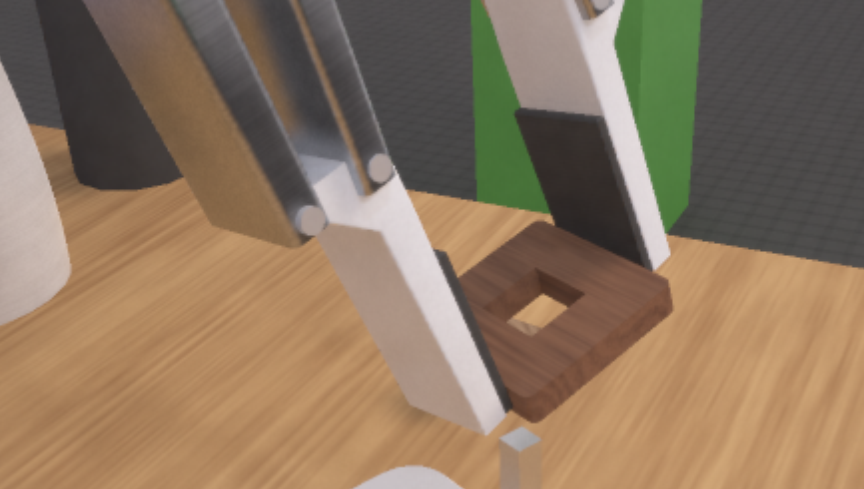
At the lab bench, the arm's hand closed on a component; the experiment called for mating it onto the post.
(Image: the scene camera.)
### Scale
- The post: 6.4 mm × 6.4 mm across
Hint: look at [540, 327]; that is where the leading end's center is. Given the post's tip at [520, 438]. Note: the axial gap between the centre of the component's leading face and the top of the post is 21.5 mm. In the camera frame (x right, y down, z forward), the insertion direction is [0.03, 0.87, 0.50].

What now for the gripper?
Tilt the component's back end 12° right and 11° away from the camera, pivoting on its leading end. Shift the component 4 mm left and 10 mm towards the camera. Then push it straight on.

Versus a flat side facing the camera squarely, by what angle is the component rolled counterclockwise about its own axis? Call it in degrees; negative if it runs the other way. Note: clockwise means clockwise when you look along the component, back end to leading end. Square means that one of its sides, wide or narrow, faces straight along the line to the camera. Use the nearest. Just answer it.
32

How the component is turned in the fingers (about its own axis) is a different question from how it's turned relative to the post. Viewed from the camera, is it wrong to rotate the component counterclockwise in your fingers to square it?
No

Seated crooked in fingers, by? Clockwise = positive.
+7°

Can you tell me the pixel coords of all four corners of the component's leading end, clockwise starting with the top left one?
[410, 345], [545, 243], [678, 309], [535, 427]

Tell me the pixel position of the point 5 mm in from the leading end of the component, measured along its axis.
[535, 309]

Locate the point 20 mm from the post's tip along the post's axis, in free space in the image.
[519, 358]

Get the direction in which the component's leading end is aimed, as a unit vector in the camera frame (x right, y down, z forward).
[0.25, 0.74, 0.63]

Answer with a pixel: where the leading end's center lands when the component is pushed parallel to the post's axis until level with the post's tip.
[541, 412]

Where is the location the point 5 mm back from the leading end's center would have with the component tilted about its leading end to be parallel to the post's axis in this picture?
[540, 306]
